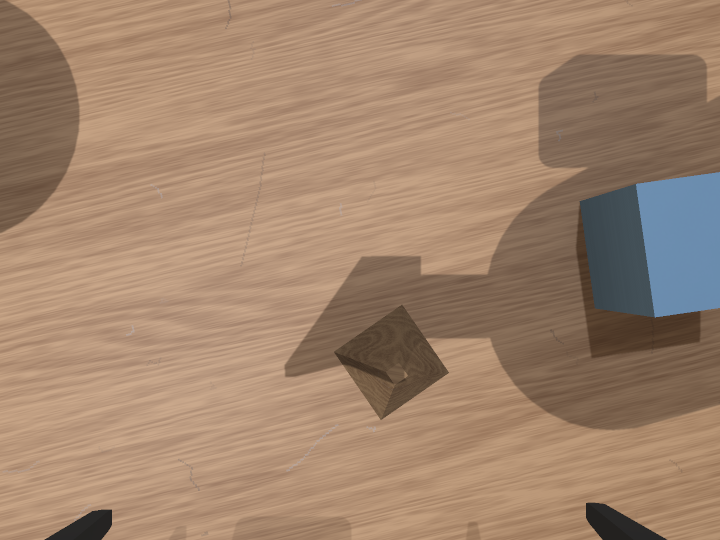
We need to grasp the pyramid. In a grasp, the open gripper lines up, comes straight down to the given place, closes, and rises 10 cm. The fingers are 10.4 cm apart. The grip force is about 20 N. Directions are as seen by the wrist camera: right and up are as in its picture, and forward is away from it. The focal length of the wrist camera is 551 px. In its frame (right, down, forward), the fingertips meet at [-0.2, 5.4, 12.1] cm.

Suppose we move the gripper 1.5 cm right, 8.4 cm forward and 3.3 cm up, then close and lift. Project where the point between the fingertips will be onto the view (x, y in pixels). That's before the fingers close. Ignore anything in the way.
[396, 325]

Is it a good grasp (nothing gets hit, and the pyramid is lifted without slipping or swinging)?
No.

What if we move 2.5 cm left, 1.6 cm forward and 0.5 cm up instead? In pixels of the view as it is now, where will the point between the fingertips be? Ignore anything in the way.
[249, 466]

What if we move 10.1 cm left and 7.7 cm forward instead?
[73, 419]
